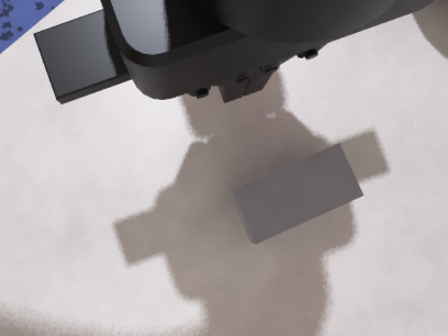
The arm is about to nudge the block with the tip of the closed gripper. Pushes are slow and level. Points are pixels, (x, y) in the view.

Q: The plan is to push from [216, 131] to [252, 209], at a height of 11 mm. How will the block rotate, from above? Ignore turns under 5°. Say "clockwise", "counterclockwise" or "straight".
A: counterclockwise
